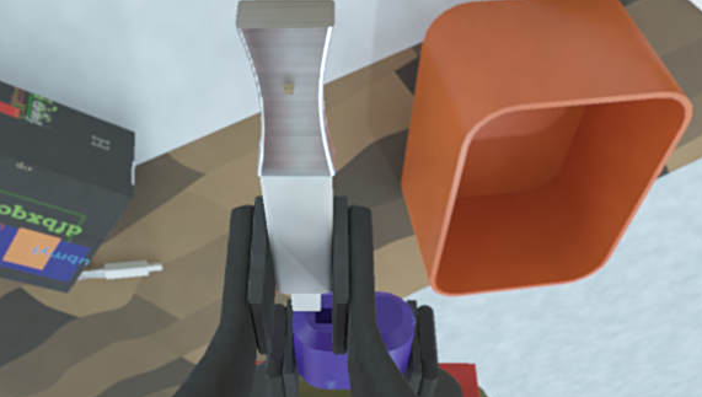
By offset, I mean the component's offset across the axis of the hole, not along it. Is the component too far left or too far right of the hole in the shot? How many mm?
Left, 4 mm
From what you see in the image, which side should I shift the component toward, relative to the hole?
The right
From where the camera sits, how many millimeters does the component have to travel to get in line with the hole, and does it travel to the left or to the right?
4 mm, to the right
